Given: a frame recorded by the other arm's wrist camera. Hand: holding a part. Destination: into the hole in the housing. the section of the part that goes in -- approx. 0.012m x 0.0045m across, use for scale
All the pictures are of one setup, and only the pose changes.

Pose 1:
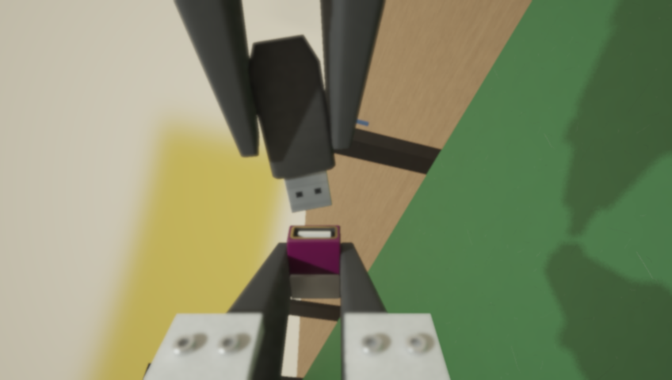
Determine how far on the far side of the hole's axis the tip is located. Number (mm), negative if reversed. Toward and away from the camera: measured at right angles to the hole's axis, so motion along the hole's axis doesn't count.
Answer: +2.1
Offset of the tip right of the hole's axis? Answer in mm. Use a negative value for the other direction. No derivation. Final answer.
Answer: -0.6
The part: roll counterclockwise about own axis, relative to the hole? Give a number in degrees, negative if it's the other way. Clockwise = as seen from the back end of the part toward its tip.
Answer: +9
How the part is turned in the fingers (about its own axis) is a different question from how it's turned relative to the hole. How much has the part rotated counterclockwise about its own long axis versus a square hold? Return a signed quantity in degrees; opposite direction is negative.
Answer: 0
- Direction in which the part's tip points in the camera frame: [0.13, 0.86, 0.49]

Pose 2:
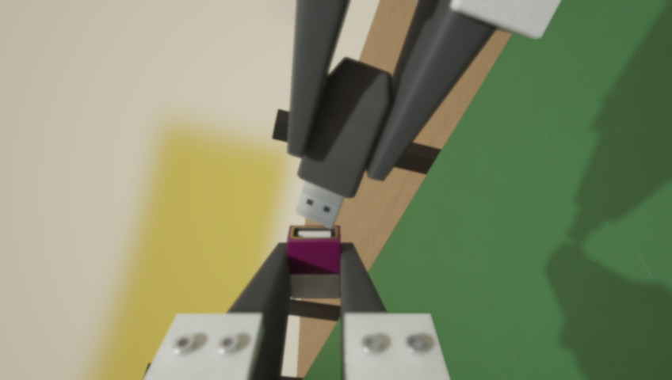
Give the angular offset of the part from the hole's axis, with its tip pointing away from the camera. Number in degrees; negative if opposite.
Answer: 0
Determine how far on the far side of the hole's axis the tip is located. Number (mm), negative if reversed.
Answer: +2.0
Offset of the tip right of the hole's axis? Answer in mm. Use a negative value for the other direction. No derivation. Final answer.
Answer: +0.4
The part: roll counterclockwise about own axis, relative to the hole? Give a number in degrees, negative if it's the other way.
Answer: -15
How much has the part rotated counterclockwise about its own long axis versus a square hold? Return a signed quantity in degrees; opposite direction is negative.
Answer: -15
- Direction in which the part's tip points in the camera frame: [-0.30, 0.84, 0.45]

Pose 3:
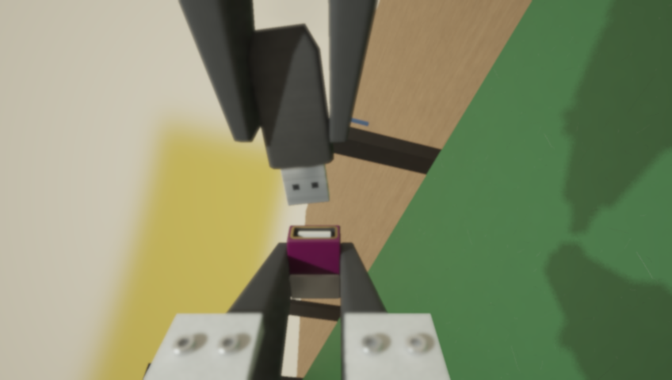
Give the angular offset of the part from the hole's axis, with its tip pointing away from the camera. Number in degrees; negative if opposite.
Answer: -3
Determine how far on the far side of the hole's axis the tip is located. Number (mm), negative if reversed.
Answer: +1.1
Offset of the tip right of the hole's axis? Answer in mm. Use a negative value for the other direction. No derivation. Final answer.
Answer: -1.1
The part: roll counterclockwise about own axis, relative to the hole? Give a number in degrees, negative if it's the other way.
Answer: 0
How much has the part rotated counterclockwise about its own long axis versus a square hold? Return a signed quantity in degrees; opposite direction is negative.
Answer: 0
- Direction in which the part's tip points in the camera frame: [0.12, 0.89, 0.45]

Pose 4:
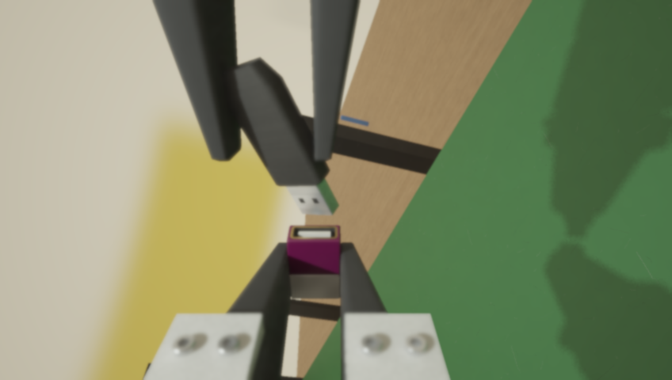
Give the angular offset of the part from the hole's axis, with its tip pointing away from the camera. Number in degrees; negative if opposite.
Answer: +2
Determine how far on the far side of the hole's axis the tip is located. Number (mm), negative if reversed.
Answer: +3.2
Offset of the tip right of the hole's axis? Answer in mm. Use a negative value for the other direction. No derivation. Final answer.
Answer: +2.1
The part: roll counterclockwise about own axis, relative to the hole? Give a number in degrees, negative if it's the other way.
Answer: -32
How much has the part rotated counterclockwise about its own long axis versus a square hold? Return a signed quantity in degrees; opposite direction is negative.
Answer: -31
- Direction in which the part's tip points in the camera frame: [0.40, 0.77, 0.50]

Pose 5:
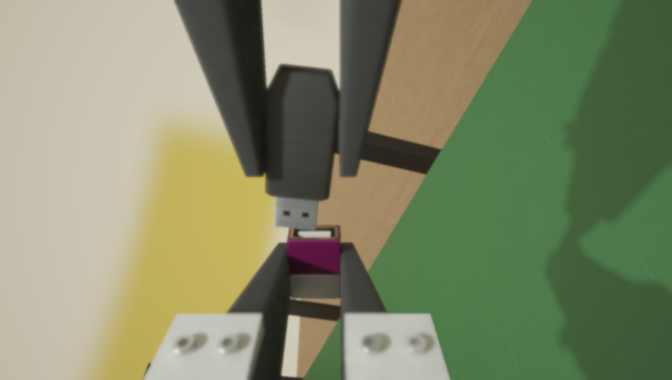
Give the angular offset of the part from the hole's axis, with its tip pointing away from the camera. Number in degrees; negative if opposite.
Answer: +8
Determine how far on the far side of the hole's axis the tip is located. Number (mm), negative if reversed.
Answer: +0.9
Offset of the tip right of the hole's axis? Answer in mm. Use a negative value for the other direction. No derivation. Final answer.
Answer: -5.3
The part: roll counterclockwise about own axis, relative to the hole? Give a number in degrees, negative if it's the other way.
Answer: 0
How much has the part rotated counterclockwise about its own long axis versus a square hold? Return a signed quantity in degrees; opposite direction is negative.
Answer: 0
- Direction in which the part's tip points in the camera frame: [-0.11, 0.80, 0.59]
